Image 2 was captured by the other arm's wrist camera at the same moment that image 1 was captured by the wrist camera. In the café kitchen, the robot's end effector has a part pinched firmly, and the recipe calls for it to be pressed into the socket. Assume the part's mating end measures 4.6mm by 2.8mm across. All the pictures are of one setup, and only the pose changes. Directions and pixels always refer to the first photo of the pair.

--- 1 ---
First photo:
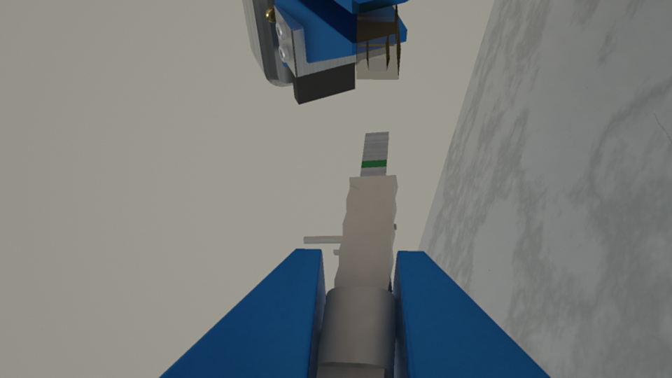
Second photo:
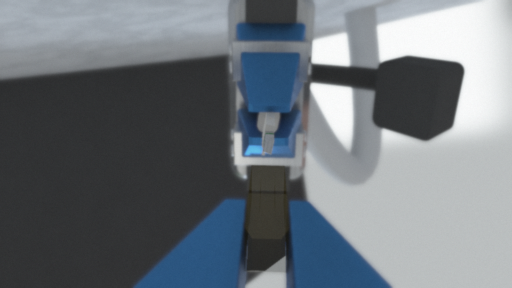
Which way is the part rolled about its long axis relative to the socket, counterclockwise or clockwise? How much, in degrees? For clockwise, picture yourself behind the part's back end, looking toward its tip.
Counterclockwise, 10°

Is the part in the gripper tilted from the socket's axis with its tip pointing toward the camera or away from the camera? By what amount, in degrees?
0°

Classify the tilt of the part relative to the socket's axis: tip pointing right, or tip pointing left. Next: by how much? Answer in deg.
Right, 5°

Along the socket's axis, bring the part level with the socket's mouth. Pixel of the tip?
(376, 64)

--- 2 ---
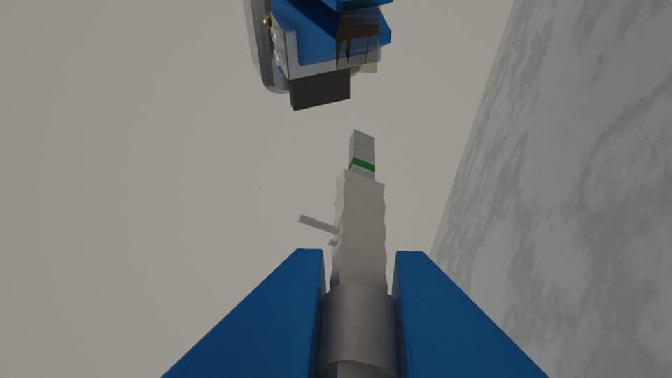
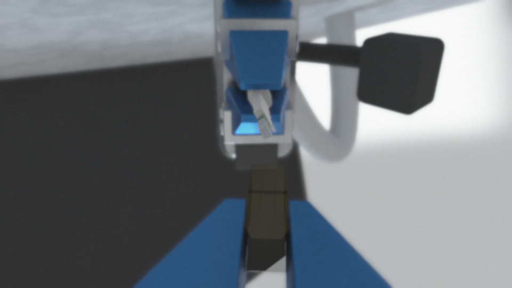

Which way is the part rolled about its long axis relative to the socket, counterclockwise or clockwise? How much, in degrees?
Clockwise, 29°

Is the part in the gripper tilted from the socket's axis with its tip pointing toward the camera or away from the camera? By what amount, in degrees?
Toward, 4°

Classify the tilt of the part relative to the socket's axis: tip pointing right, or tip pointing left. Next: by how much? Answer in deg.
Left, 3°

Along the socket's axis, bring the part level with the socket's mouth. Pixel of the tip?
(368, 62)

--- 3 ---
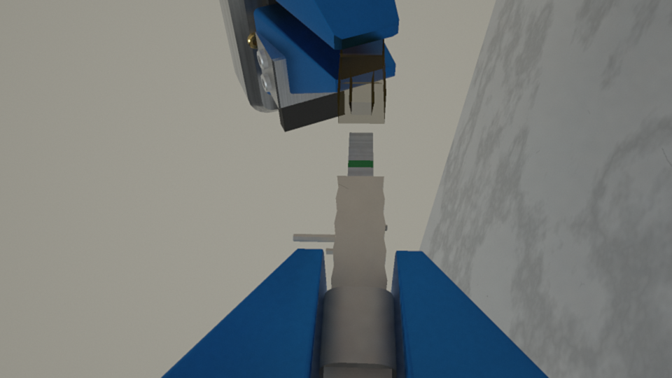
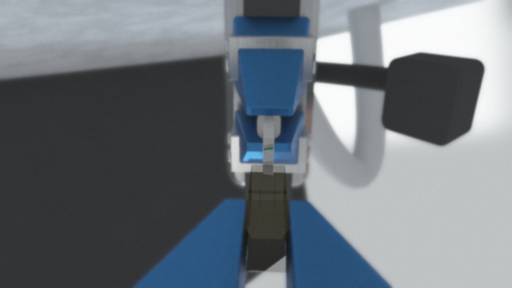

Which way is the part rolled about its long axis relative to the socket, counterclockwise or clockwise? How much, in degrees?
0°

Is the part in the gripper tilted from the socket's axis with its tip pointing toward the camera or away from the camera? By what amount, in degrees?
0°

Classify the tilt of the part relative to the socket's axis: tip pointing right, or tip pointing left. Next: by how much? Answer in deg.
0°

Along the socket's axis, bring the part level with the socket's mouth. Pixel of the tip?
(361, 108)

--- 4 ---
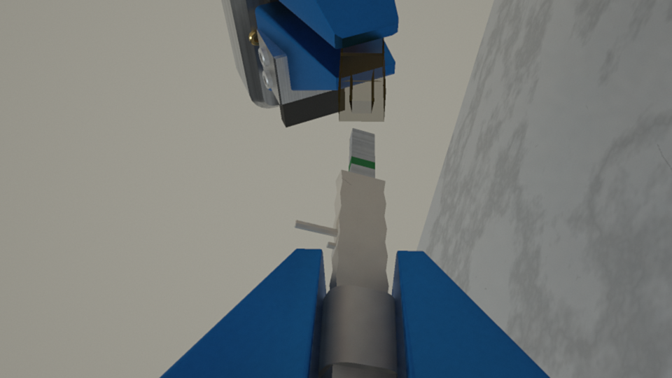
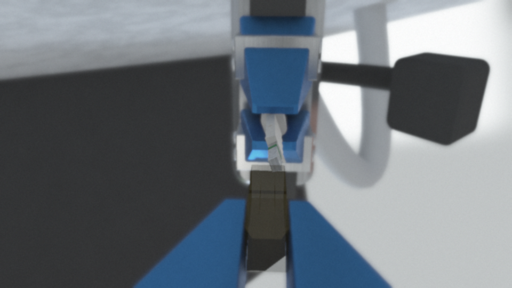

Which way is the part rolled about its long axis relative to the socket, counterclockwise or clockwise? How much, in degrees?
Clockwise, 20°

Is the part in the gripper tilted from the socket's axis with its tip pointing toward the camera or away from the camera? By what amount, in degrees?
0°

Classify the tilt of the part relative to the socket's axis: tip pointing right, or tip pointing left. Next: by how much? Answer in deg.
0°

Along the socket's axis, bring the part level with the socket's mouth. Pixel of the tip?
(361, 100)

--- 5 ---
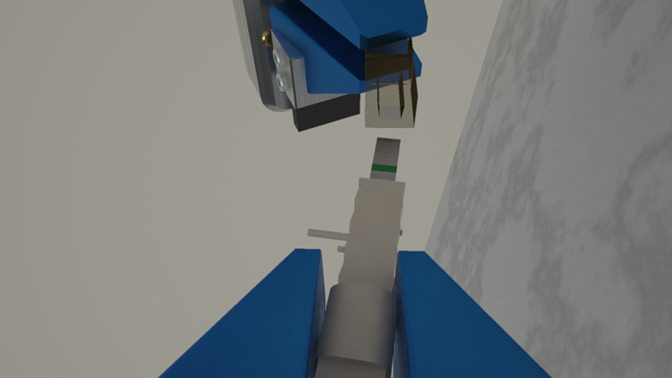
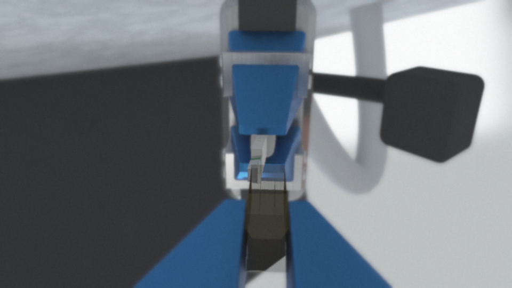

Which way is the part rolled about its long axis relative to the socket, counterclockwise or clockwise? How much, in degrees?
0°

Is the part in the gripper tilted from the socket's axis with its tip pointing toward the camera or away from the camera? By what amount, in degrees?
Away, 4°

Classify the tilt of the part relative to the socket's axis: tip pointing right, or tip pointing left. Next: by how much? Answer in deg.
Right, 7°

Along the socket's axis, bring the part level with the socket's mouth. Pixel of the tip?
(388, 127)

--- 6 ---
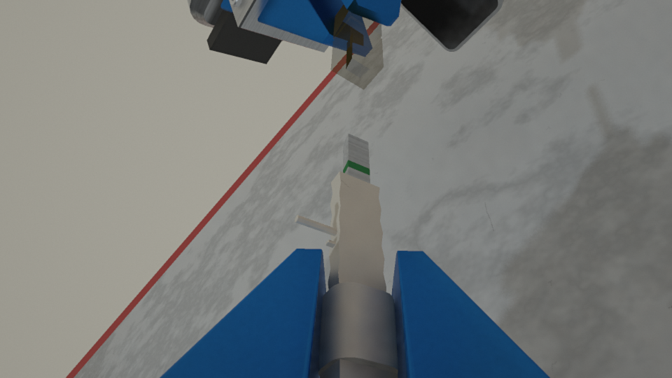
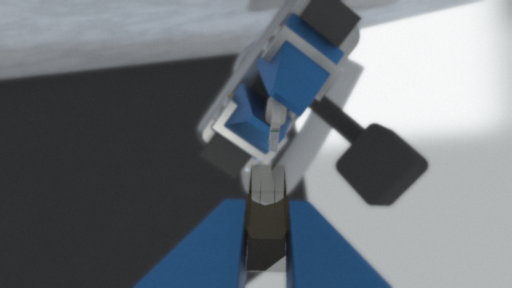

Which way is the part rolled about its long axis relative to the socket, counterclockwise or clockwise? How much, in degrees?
Counterclockwise, 6°

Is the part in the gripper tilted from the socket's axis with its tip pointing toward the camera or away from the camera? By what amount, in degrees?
Away, 2°

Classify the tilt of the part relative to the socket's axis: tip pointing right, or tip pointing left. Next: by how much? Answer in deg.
Left, 1°

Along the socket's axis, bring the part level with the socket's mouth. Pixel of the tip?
(356, 60)
